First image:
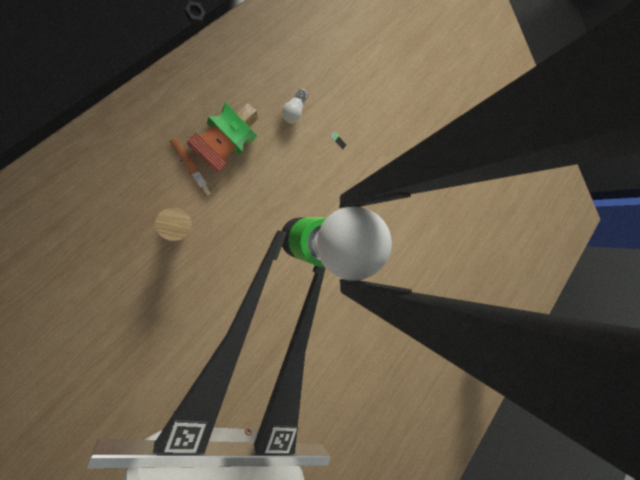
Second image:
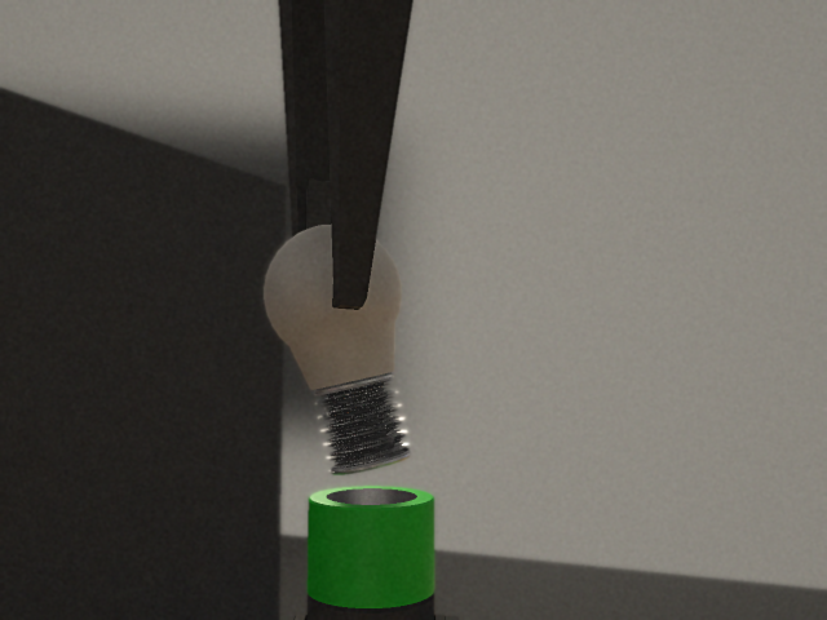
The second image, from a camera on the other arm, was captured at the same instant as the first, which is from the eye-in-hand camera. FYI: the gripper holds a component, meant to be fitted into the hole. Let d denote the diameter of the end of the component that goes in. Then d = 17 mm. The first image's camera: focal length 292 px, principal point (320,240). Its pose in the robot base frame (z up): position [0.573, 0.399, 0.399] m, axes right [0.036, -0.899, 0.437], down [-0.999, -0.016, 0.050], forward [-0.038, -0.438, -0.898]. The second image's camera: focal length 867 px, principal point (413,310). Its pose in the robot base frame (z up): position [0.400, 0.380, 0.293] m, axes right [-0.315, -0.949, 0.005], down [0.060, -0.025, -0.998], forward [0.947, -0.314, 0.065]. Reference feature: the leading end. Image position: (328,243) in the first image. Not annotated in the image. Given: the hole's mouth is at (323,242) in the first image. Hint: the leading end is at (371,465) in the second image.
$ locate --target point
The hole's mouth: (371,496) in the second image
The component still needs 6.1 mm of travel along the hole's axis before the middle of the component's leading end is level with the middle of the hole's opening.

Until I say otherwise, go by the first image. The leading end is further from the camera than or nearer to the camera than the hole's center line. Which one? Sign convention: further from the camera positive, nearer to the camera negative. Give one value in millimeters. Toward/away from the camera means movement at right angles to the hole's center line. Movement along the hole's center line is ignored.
-0.1

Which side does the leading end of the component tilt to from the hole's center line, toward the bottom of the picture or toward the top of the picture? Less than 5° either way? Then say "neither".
neither

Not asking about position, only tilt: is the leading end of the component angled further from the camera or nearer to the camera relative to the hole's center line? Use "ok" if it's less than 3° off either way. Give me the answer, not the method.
further

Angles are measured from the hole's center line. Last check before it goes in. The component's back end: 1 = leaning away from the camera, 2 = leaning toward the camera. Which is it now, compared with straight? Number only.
2
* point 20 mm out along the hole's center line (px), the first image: (343,246)
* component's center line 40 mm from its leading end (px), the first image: (358,243)
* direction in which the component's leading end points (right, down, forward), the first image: [-0.23, 0.02, 0.97]
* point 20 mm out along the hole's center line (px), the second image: (372,394)
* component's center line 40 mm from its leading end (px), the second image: (327,267)
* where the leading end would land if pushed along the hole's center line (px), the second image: (371,496)
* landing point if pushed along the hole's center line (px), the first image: (323,242)
